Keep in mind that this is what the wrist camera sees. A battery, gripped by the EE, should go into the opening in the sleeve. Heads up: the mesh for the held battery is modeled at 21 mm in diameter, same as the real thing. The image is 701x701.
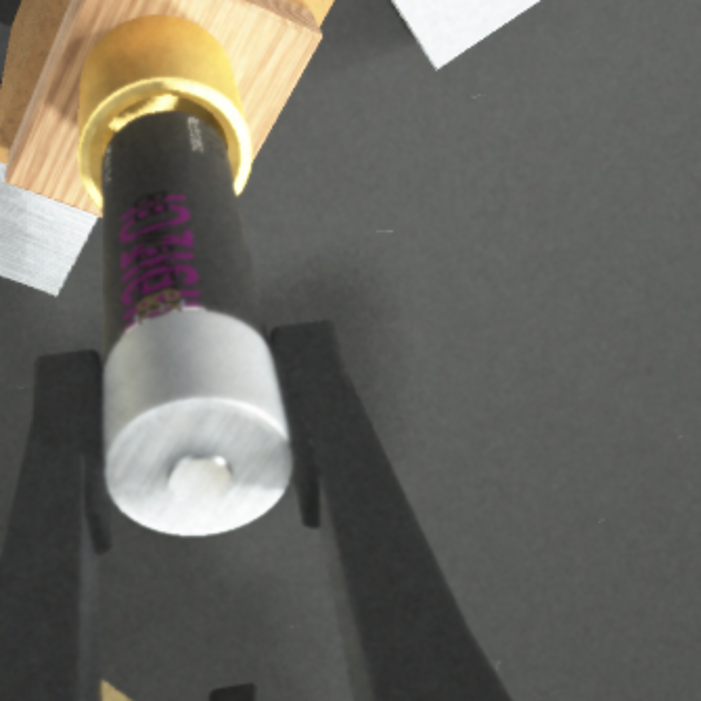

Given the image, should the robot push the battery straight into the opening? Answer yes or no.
Yes. It's lined up and straight, so slide it straight in.
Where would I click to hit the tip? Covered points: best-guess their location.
(165, 168)
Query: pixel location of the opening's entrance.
(165, 160)
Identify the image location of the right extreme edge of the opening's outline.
(229, 153)
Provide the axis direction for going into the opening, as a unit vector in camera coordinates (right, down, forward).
[-0.06, -0.60, 0.80]
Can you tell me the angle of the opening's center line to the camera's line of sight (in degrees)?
28.1
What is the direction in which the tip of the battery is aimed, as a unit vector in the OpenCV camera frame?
[-0.06, -0.60, 0.80]
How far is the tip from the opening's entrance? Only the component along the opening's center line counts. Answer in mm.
3 mm
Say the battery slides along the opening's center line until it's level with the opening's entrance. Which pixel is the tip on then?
(164, 159)
